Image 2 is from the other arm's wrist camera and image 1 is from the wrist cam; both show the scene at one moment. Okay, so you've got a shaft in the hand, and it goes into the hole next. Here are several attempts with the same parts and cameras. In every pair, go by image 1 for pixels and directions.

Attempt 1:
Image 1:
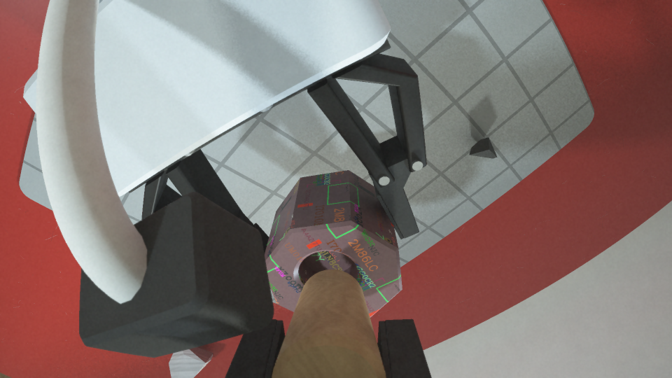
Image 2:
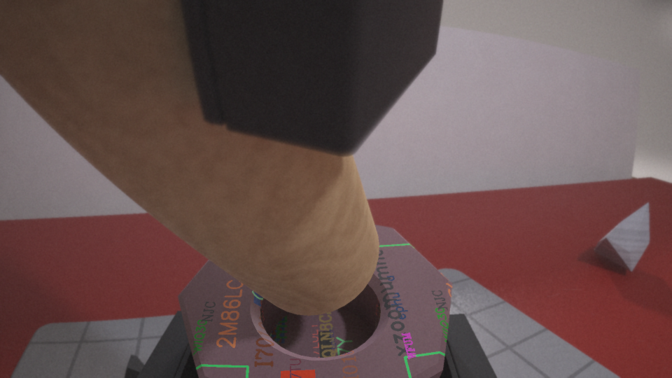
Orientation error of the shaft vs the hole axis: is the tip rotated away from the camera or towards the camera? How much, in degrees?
30 degrees away
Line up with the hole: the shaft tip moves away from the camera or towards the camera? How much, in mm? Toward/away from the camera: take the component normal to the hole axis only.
2.1 mm towards
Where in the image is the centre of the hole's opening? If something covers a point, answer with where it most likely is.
[327, 276]
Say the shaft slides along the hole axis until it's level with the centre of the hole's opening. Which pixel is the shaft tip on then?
[332, 280]

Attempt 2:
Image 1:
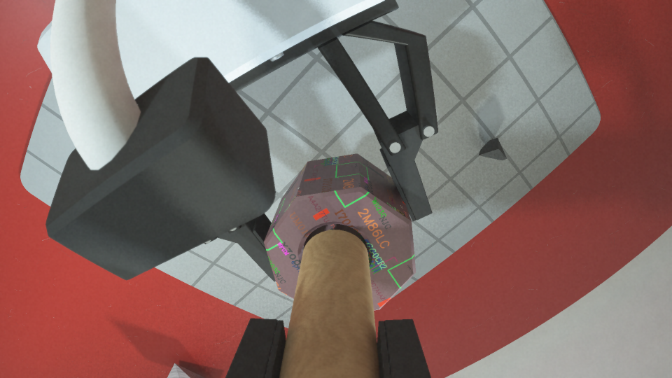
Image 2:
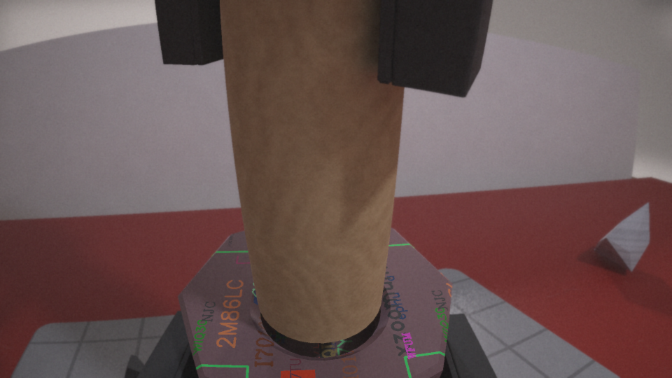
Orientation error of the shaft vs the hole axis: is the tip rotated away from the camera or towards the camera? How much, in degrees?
0 degrees
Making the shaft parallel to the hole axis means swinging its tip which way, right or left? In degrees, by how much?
0 degrees
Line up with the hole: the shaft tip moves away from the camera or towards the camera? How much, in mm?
0.0 mm
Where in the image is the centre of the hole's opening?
[335, 255]
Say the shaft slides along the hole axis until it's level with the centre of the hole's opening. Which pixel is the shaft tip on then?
[335, 255]

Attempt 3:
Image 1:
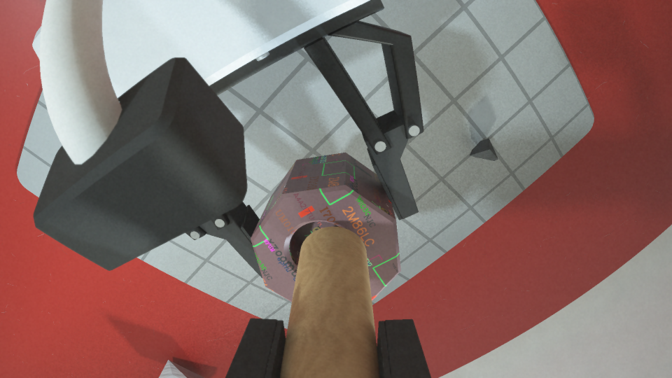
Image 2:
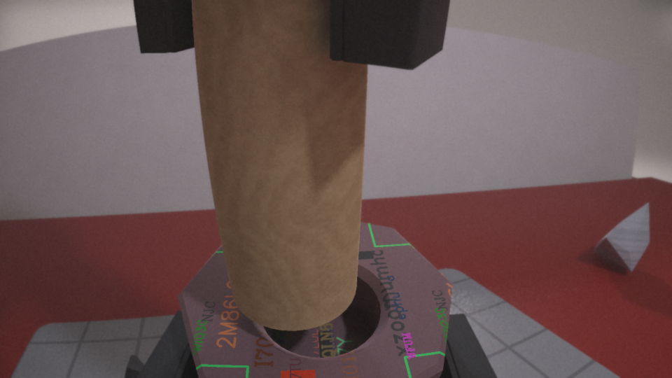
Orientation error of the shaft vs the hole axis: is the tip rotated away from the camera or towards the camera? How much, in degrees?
2 degrees towards
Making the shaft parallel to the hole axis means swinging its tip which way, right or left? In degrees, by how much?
1 degree right
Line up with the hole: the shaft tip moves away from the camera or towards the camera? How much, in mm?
2.2 mm away
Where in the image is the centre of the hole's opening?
[320, 252]
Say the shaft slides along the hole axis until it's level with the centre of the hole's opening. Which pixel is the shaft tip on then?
[333, 249]
